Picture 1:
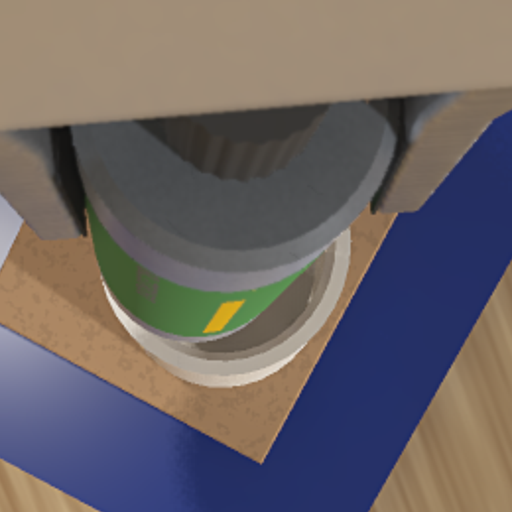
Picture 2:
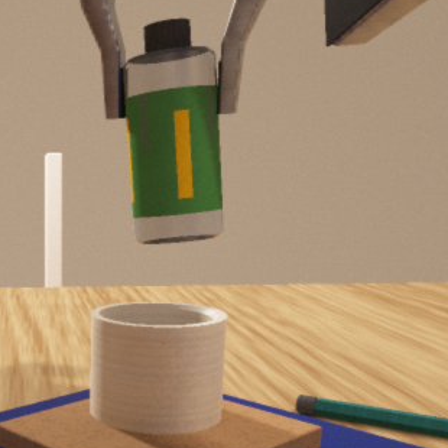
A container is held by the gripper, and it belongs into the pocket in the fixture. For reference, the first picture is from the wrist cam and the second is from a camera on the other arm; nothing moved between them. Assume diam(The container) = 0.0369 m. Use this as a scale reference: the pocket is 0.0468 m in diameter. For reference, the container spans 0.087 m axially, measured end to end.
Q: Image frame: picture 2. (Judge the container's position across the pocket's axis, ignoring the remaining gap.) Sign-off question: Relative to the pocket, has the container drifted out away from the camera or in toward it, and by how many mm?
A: Out away from the camera, 5 mm
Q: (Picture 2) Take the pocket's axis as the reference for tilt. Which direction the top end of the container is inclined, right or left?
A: It is inclined to the left.
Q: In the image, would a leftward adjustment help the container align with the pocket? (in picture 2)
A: Yes
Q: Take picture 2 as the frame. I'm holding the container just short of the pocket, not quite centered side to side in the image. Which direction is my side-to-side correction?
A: Leftward.
